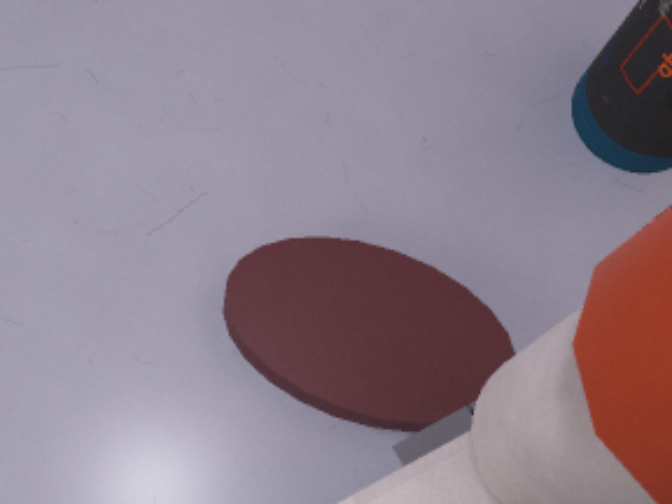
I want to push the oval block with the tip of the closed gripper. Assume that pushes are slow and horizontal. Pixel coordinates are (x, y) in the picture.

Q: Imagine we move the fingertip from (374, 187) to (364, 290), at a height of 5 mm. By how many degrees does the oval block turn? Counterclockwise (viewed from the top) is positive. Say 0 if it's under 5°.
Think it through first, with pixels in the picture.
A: In the picture, it goes mostly down.
The center of mass is at (364, 334).
The push's line passes through the center of mass.
Pushing down, through the center of mass, slides it with almost no turn.
Answer: 0
